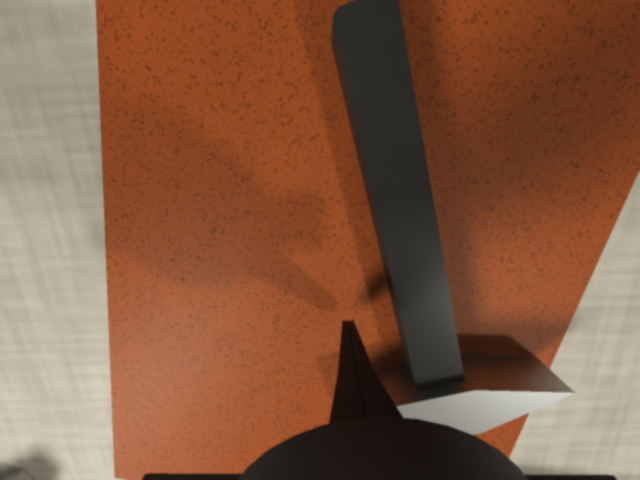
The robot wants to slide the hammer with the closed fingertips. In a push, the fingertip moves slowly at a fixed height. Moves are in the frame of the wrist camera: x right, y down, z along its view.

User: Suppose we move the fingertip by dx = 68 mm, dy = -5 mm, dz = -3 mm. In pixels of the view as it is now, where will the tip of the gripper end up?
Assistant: (489, 316)

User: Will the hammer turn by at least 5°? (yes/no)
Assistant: yes

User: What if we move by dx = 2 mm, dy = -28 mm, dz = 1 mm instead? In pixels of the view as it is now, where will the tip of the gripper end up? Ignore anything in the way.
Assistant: (352, 268)

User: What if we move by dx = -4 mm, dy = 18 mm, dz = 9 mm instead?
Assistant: (338, 355)
